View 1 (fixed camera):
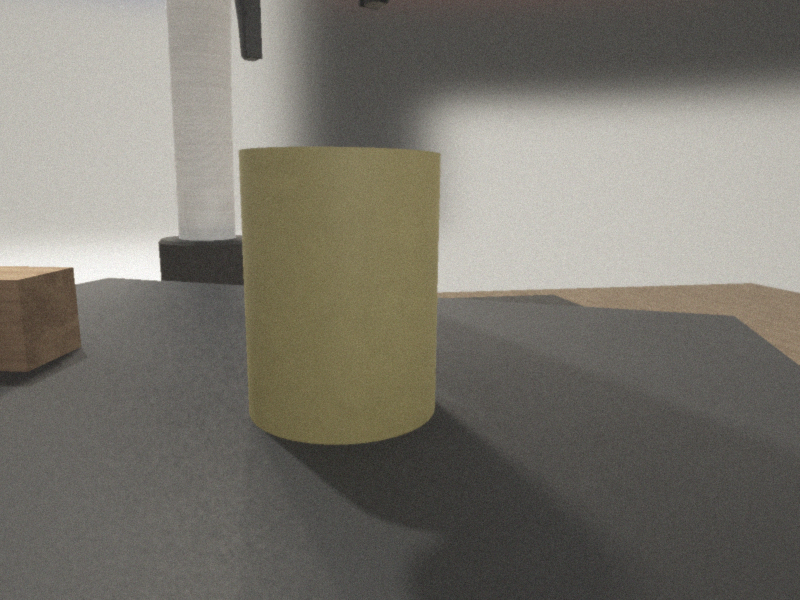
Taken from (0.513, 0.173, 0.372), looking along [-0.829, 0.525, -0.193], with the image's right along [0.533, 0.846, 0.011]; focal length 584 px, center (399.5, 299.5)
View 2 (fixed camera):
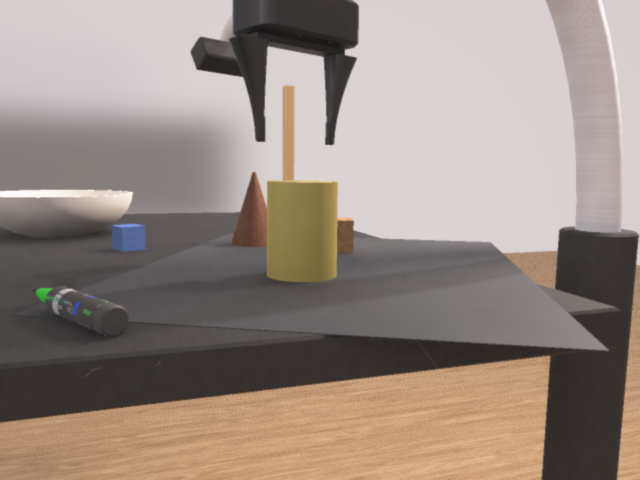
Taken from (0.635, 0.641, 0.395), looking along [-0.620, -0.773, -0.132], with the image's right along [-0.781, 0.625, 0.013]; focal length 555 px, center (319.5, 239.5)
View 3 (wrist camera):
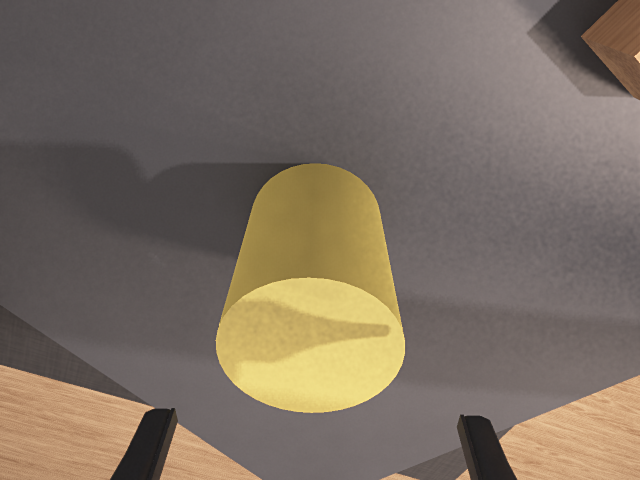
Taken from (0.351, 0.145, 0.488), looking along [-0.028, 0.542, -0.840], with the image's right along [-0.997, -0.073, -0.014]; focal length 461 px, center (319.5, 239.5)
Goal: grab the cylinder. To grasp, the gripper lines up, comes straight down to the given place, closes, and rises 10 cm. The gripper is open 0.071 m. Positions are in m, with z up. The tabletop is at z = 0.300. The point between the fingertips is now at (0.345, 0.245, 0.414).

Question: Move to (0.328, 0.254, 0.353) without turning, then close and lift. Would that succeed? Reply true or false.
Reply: false
